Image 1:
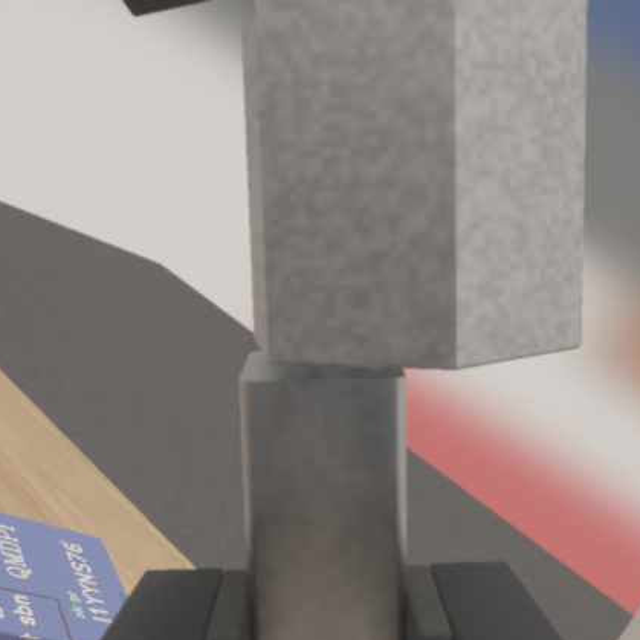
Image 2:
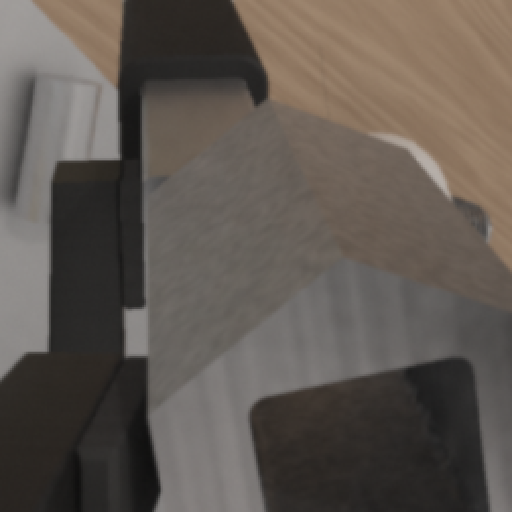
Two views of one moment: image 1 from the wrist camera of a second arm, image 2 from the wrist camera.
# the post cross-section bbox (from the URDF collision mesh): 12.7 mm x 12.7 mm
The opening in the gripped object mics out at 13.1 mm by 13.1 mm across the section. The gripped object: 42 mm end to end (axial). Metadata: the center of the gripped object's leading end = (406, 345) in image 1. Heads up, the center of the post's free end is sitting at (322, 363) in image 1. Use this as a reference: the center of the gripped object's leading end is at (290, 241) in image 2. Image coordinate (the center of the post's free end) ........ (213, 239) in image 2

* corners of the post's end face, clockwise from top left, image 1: (250, 351), (393, 348), (407, 377), (238, 381)
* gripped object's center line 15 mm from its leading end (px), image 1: (403, 157)
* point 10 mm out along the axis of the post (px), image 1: (319, 240)
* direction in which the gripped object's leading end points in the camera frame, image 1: [0.03, 0.99, 0.16]
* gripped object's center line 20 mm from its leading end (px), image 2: (321, 329)
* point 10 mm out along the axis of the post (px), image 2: (221, 283)
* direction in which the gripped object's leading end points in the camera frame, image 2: [-0.18, -0.20, 0.96]
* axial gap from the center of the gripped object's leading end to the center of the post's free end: 1.4 mm
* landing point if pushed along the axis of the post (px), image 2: (288, 236)
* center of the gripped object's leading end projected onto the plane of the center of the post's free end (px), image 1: (406, 361)
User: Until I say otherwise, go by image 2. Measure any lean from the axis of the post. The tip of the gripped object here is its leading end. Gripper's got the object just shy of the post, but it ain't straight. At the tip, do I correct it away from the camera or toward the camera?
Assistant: Toward
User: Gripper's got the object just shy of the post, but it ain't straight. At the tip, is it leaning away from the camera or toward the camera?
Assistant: Away
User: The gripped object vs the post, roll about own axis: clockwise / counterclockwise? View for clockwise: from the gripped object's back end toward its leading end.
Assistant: counterclockwise
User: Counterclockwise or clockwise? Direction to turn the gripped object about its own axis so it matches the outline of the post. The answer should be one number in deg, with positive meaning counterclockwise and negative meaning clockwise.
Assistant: -8
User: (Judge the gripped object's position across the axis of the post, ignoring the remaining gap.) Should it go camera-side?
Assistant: Yes.
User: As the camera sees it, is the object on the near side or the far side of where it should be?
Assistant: the far side
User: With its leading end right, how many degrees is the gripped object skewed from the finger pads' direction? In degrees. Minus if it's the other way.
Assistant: -10
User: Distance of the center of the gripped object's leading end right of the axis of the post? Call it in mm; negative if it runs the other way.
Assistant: 6.8
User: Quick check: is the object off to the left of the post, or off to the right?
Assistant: It's off to the right.
